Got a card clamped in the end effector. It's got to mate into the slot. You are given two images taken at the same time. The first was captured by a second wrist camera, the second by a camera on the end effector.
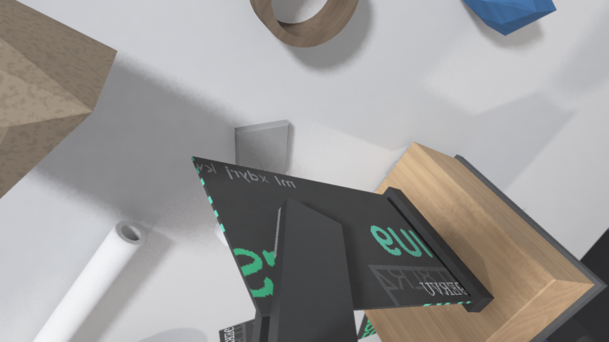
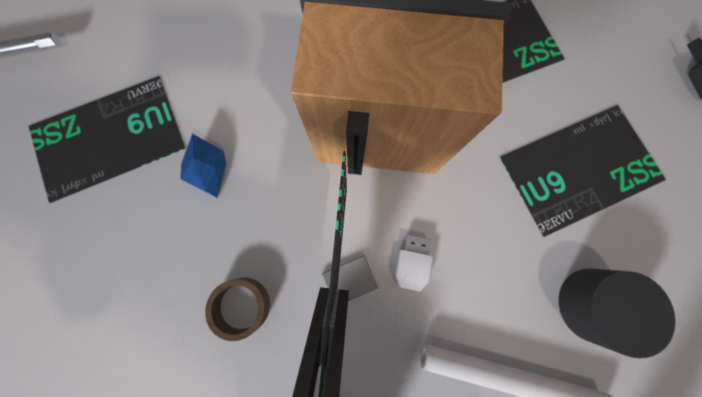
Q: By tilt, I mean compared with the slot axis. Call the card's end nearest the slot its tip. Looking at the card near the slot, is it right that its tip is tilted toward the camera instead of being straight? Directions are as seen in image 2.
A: No

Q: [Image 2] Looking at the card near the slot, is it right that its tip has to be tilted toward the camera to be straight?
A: Yes

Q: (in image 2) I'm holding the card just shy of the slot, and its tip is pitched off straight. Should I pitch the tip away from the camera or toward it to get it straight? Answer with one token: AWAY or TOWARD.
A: TOWARD

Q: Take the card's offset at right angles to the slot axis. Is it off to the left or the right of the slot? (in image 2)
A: left

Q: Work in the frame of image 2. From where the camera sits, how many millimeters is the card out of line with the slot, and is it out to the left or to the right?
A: 3.7 mm, to the left

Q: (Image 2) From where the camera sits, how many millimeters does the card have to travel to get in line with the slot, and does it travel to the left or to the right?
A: 3.7 mm, to the right

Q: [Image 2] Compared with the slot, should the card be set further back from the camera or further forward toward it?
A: Further back

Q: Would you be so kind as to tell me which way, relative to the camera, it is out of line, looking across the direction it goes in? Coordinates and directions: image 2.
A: Toward the camera
